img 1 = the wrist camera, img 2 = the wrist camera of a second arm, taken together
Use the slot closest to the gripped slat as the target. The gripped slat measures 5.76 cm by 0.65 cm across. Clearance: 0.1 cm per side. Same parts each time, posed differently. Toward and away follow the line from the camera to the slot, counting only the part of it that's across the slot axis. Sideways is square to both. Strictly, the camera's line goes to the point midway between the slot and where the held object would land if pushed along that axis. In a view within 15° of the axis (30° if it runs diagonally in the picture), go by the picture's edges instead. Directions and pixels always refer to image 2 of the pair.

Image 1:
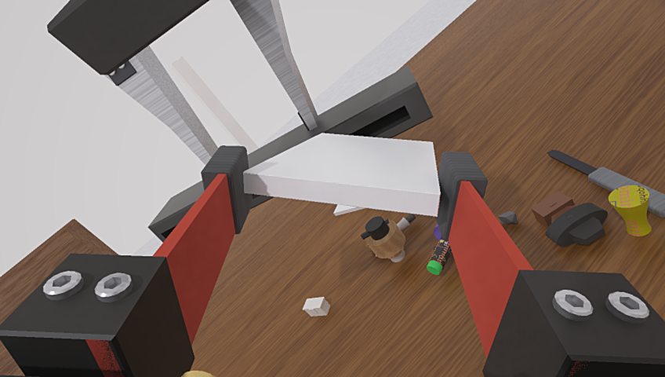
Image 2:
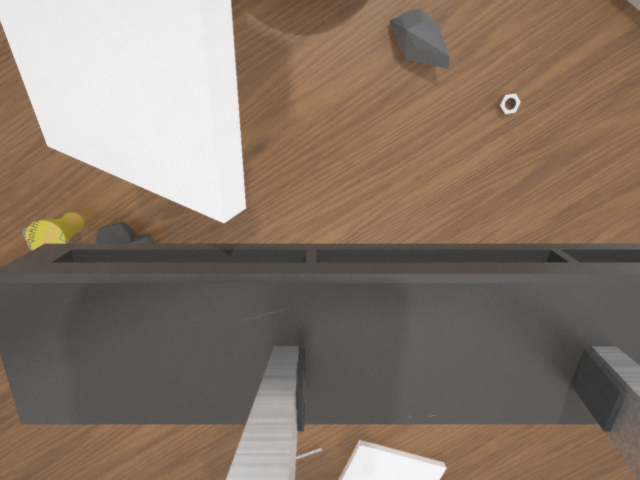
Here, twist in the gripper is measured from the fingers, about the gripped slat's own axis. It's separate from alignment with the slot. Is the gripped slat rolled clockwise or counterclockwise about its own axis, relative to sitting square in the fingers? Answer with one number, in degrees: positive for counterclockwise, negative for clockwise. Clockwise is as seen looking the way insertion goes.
-1

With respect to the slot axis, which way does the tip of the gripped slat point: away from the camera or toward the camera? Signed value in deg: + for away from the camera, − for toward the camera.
18

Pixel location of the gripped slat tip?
(137, 175)

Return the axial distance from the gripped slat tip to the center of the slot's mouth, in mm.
19.8 mm

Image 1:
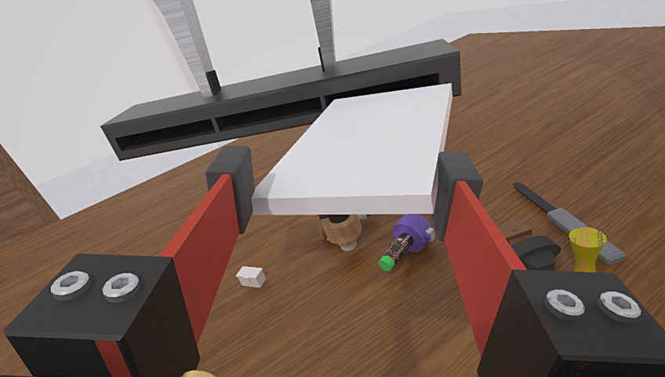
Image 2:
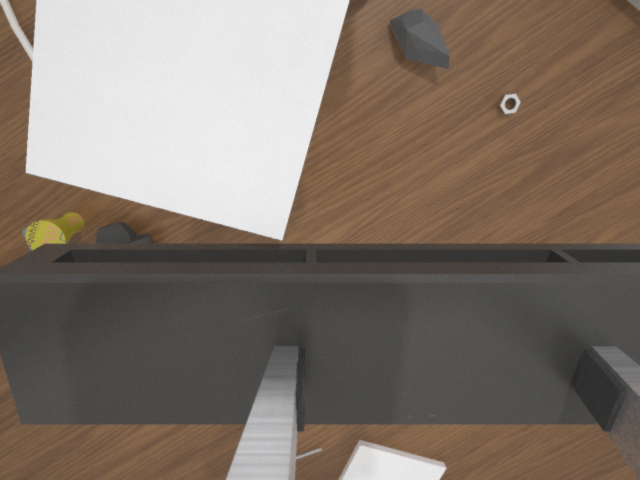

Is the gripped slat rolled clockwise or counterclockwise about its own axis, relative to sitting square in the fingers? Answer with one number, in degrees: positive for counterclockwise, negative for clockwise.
15

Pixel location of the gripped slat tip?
(163, 204)

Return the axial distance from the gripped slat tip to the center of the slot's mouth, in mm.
12.8 mm

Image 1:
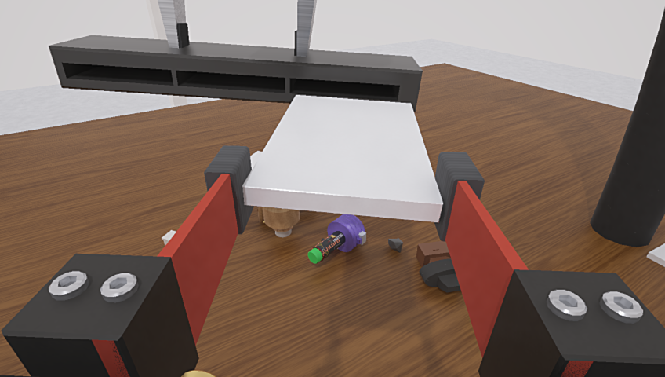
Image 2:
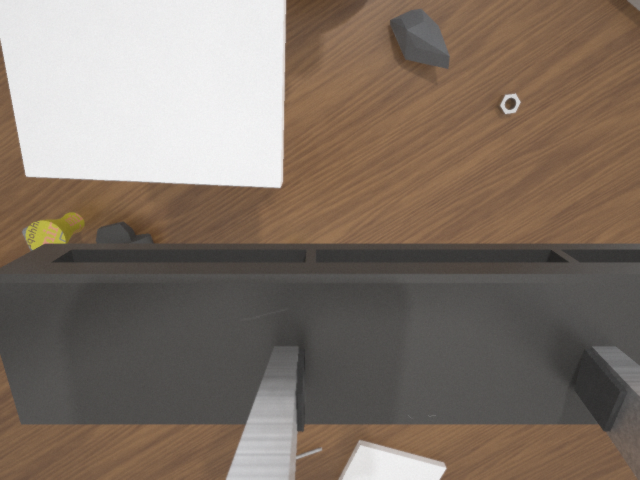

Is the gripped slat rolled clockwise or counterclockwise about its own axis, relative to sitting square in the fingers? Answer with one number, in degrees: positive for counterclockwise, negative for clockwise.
-2

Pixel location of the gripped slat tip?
(159, 179)

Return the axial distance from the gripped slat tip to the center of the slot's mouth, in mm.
18.1 mm
